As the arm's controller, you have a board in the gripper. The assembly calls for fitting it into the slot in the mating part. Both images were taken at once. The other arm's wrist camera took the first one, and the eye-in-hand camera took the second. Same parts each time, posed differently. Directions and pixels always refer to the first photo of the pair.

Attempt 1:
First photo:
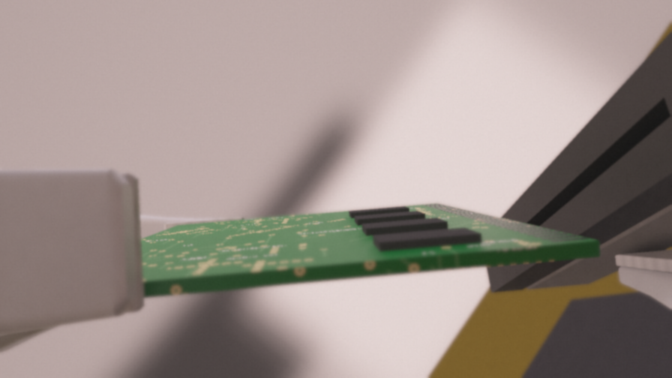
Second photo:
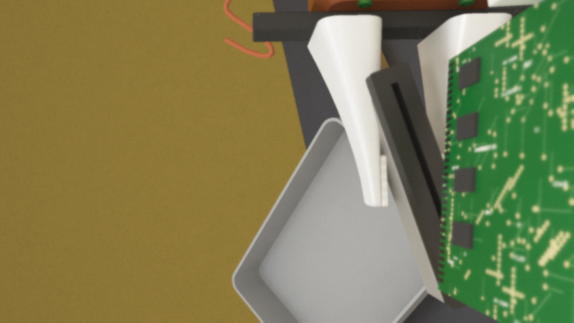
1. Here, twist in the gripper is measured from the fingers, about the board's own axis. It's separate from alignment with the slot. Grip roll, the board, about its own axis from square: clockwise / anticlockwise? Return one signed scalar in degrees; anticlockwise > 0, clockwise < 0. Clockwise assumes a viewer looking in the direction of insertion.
-8

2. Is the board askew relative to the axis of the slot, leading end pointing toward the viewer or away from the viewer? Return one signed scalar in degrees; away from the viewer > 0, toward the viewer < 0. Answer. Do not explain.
0
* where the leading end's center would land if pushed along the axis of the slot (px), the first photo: x=556, y=213
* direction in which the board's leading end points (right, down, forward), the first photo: [1.00, -0.08, 0.04]
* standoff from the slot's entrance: 11.3 mm

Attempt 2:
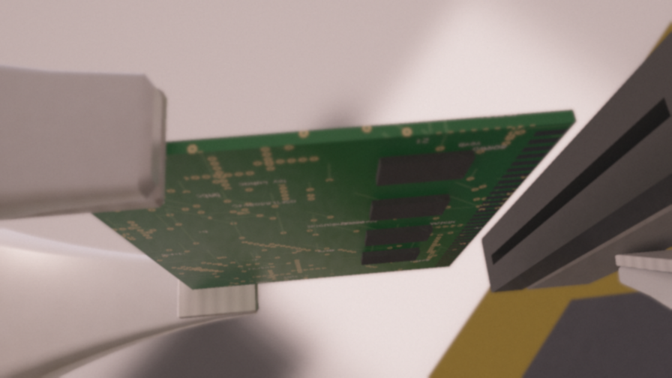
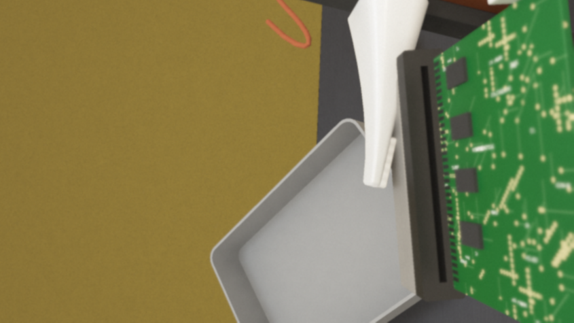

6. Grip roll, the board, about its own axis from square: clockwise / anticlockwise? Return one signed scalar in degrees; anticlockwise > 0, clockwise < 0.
0

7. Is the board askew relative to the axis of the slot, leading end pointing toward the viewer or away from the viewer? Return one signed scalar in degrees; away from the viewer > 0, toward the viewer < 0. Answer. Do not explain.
0
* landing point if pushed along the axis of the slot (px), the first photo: x=548, y=211
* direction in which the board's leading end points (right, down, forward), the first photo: [1.00, -0.08, 0.03]
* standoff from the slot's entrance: 9.7 mm

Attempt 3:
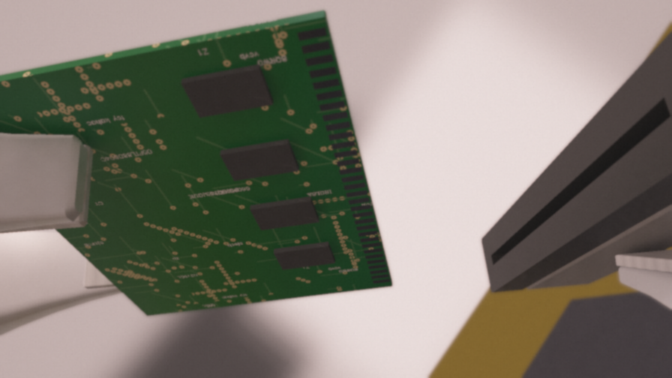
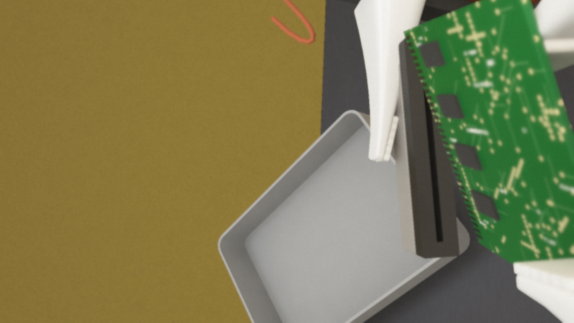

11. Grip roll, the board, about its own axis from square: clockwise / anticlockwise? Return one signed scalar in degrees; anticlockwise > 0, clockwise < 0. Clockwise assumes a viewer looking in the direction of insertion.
19

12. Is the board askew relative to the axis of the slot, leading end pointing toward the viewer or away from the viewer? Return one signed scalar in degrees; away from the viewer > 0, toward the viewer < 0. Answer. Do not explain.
-10
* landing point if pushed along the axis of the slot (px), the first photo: x=537, y=172
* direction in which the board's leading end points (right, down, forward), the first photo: [0.98, -0.15, -0.15]
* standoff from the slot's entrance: 29.1 mm

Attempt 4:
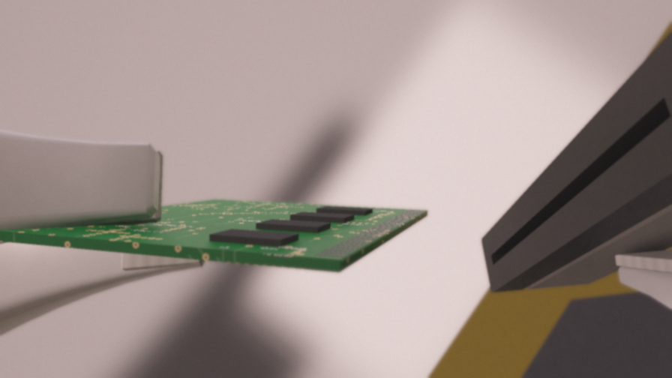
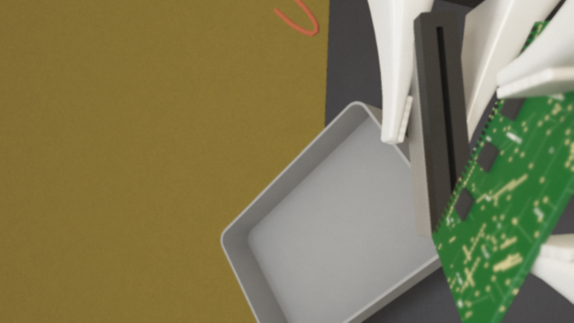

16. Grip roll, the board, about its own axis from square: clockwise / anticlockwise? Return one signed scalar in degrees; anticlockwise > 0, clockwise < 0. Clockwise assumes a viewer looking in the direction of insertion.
-26

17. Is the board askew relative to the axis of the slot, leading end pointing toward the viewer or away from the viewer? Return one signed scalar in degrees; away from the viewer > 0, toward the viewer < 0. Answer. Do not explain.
-20
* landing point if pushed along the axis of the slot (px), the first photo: x=533, y=219
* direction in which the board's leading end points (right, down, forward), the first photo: [0.95, 0.04, -0.32]
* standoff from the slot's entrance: 24.0 mm

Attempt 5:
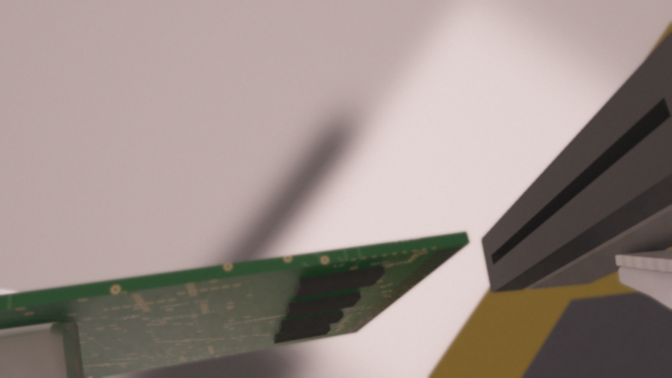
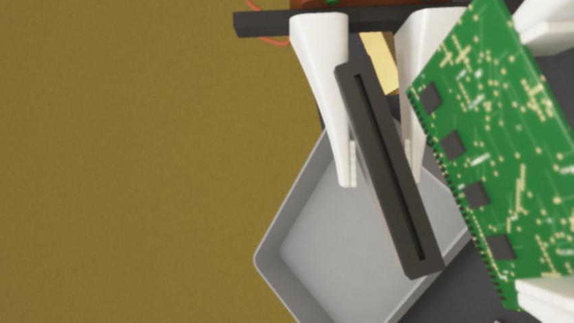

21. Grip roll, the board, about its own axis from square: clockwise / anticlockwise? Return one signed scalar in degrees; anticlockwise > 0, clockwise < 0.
16

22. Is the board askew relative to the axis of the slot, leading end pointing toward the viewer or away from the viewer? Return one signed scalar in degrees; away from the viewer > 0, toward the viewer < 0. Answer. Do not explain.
11
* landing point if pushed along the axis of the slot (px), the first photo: x=536, y=285
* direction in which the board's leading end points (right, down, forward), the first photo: [0.97, -0.11, 0.23]
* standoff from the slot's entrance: 25.6 mm

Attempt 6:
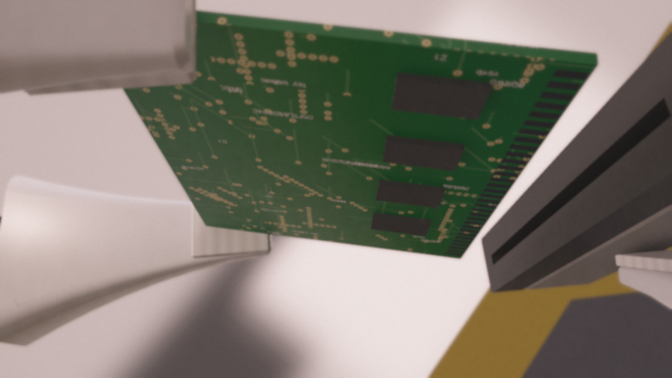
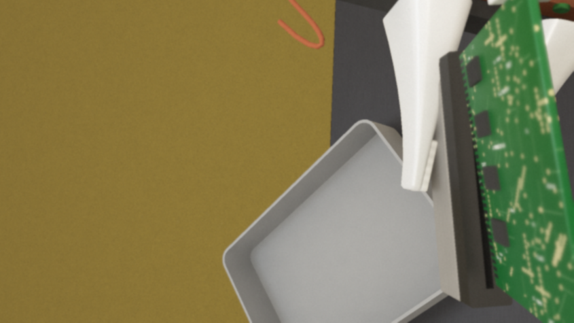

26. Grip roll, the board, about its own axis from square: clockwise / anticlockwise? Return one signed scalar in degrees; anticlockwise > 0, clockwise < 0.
4

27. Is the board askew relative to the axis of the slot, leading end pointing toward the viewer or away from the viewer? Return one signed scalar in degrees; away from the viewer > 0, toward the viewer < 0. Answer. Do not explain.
-5
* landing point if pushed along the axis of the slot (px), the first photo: x=549, y=188
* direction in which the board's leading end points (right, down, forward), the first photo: [0.99, 0.12, -0.06]
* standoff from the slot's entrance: 7.2 mm
